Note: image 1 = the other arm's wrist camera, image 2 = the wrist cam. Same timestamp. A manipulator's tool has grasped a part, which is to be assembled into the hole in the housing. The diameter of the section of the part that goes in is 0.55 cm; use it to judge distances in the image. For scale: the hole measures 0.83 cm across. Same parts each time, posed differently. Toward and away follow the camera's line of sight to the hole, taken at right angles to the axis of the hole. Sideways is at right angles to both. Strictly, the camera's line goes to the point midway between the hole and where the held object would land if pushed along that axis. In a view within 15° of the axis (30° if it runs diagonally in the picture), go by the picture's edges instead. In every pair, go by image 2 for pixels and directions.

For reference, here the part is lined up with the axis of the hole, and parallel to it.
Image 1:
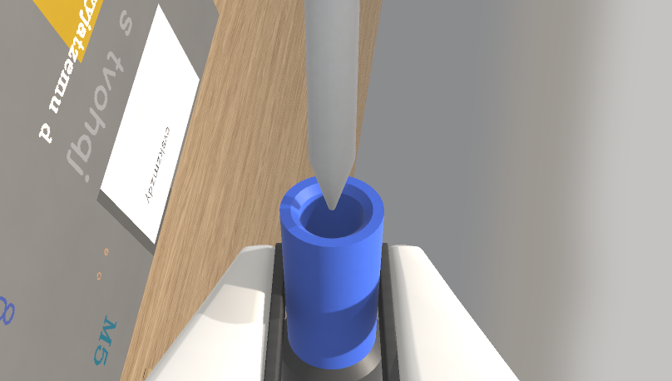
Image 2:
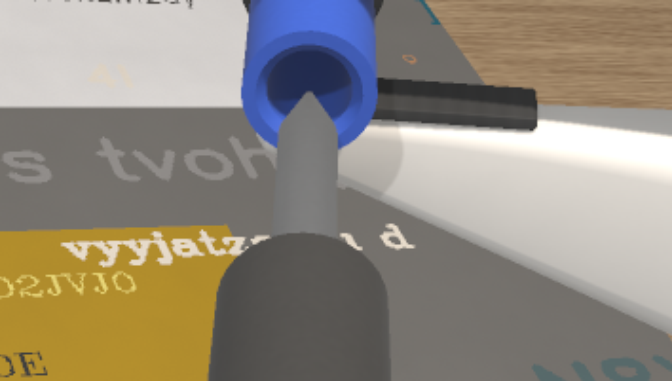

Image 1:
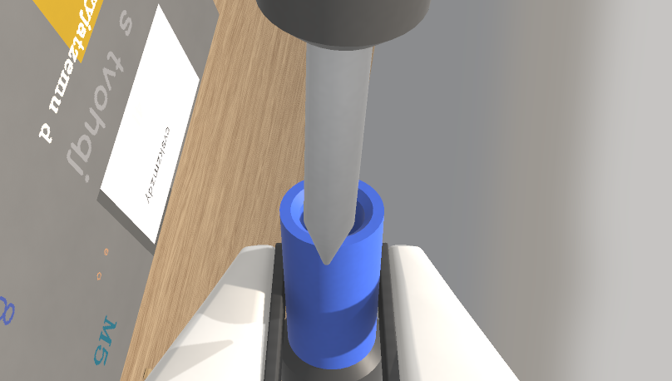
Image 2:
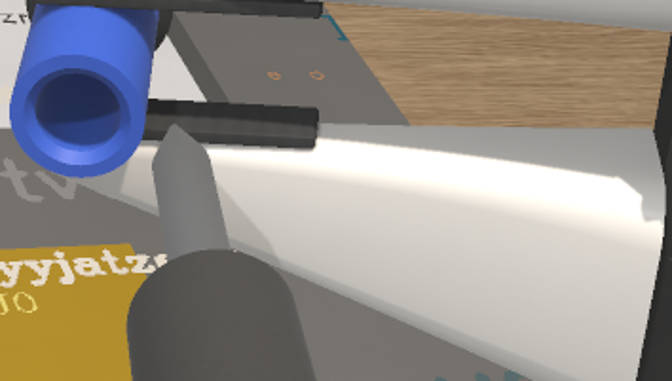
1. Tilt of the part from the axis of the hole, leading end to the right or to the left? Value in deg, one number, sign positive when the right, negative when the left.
-6.9
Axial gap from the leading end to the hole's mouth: 0.5 mm

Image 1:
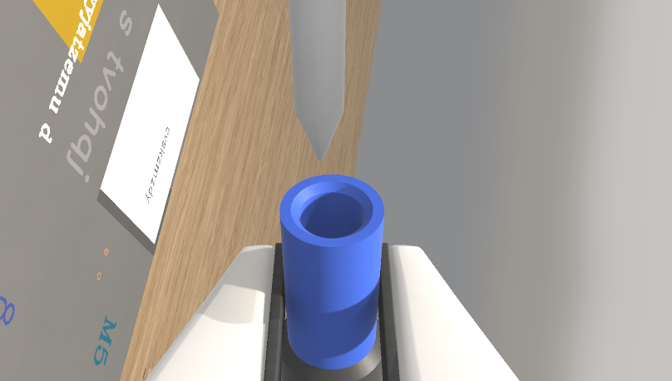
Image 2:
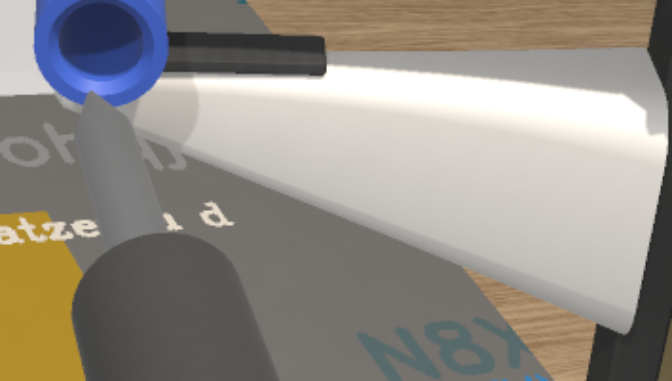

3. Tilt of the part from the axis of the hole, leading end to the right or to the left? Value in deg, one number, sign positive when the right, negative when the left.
-8.3
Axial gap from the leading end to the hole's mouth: 7.4 mm

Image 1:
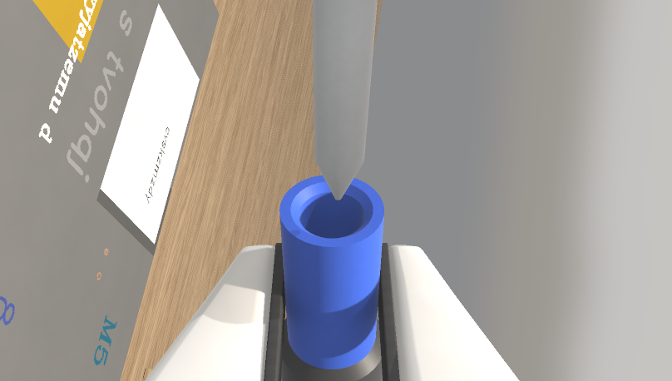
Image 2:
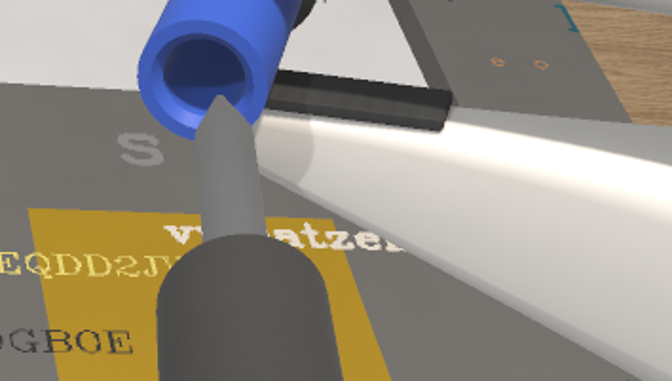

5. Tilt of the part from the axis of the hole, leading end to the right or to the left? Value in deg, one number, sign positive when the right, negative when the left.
-12.2
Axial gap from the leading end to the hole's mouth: 4.3 mm
